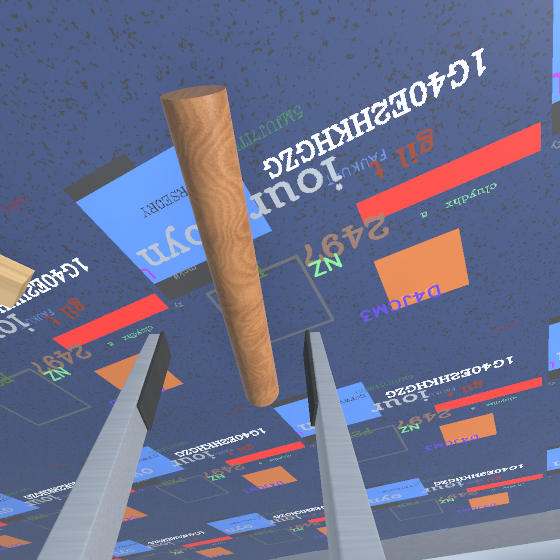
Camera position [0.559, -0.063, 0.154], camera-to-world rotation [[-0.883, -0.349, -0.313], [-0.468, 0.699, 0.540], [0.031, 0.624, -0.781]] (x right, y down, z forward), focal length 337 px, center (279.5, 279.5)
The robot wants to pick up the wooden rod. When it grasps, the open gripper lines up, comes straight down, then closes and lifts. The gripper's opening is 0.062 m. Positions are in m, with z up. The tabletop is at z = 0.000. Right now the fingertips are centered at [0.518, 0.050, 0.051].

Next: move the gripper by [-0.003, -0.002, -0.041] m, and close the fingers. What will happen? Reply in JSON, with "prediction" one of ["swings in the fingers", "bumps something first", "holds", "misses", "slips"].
{"prediction": "holds"}

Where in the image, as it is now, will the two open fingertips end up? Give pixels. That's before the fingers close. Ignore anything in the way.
[192, 285] and [304, 284]

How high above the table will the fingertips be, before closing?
0.010 m

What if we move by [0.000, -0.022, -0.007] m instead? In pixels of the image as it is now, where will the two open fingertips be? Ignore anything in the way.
[185, 302] and [327, 301]

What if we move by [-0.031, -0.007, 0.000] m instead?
[236, 354] and [366, 352]

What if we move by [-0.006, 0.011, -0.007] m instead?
[177, 350] and [302, 348]

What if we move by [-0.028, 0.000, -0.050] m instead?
[234, 292] and [337, 291]

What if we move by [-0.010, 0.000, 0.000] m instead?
[189, 350] and [322, 348]

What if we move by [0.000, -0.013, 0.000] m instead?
[177, 325] and [319, 324]

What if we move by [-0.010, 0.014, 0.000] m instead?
[180, 366] and [307, 364]

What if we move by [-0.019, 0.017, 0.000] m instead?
[195, 374] and [319, 372]
